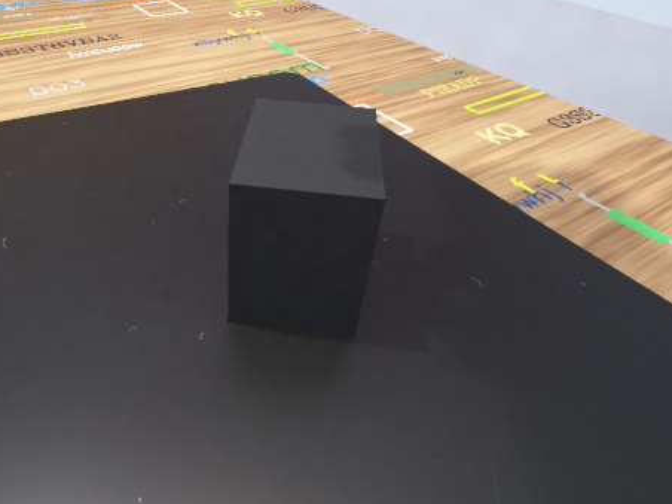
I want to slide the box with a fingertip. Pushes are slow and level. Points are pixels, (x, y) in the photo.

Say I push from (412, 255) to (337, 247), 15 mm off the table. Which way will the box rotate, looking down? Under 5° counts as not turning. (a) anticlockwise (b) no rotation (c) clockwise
b
